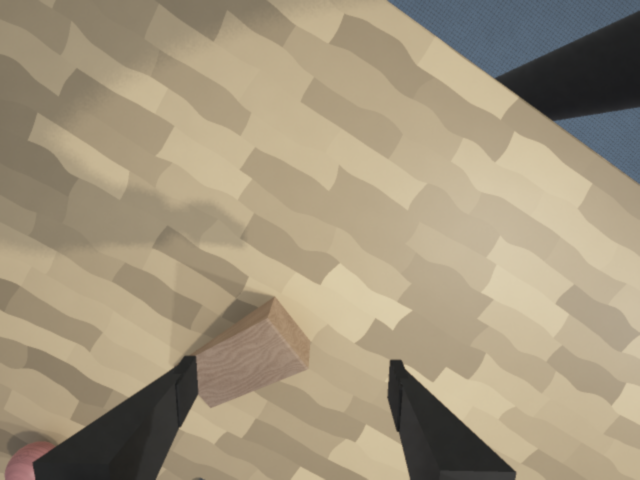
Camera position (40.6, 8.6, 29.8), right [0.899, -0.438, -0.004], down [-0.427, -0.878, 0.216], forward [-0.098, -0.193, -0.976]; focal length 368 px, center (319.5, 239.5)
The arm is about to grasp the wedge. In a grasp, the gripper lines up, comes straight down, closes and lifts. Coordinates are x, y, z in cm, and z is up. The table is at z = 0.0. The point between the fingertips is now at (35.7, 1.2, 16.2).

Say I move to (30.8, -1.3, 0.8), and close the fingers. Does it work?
No
